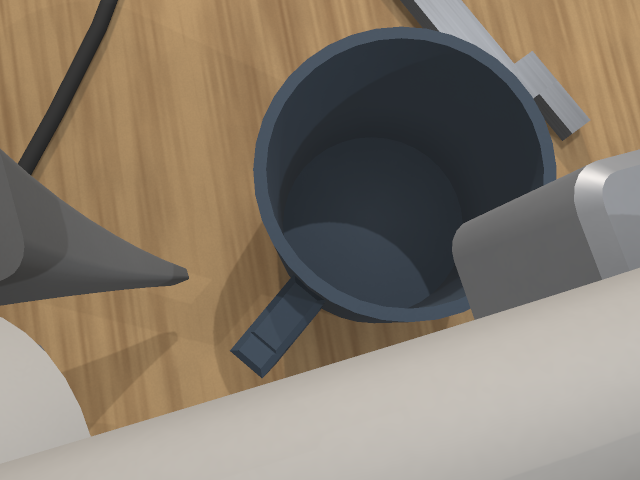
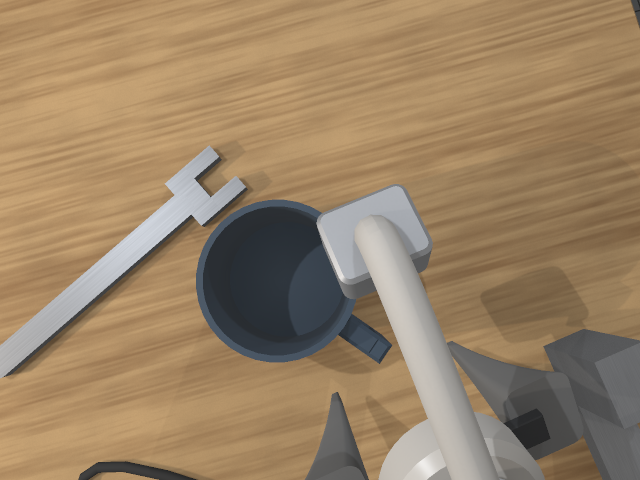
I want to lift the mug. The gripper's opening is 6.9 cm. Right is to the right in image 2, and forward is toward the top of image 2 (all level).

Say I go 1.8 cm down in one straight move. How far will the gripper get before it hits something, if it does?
All the way
